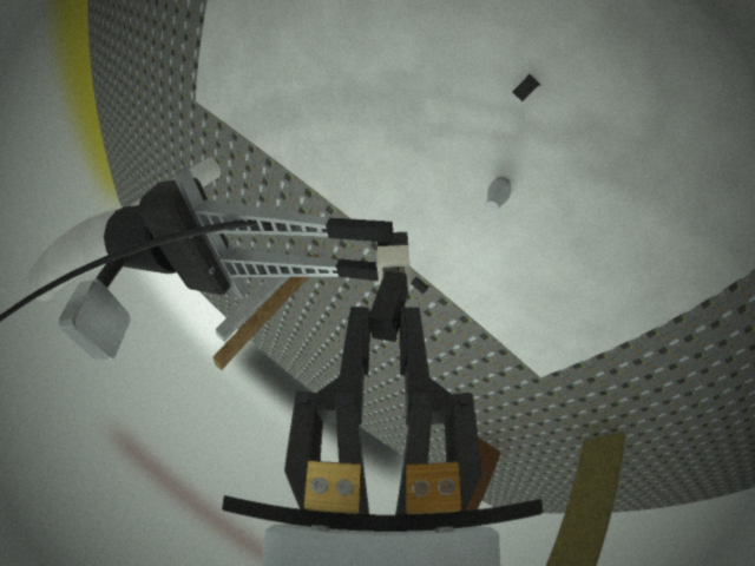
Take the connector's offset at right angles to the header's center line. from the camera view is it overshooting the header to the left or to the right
to the right

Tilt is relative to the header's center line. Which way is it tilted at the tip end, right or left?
right

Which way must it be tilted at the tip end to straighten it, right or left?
left

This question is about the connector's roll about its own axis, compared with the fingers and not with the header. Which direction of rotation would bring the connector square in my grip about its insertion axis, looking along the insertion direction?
Clockwise
